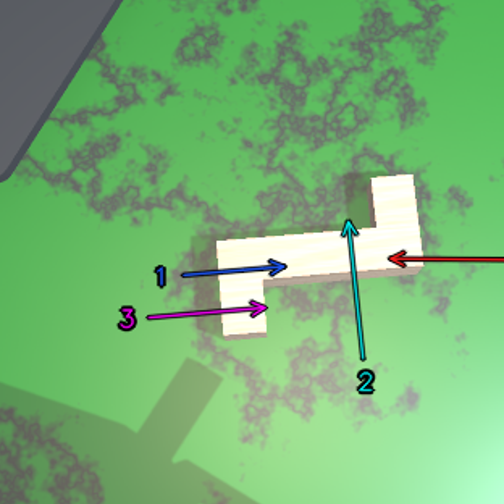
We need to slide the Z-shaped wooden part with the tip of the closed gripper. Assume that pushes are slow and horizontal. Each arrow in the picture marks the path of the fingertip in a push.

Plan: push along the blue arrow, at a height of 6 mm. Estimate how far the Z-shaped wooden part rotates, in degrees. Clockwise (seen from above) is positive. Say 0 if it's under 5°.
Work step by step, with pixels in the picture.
The push goes from (183, 275) to (283, 266).
In the picture, it goes mostly right.
The center of mass is at (318, 258).
The push's line passes through the center of mass.
Pushing right, through the center of mass, slides it with almost no turn.
Answer: 0
